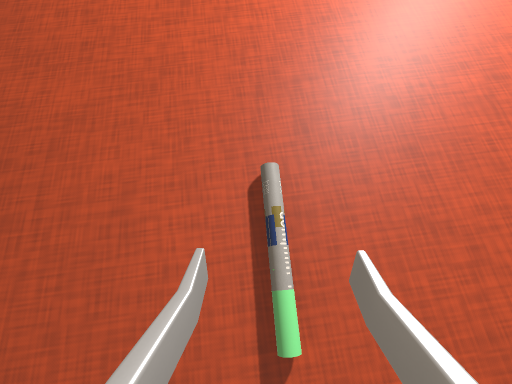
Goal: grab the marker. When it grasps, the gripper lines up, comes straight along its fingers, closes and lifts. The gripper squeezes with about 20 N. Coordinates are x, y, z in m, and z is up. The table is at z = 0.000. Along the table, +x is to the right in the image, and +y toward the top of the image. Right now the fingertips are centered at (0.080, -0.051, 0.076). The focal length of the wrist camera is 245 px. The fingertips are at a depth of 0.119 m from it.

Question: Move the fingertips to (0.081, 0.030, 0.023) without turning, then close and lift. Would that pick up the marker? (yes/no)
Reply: no
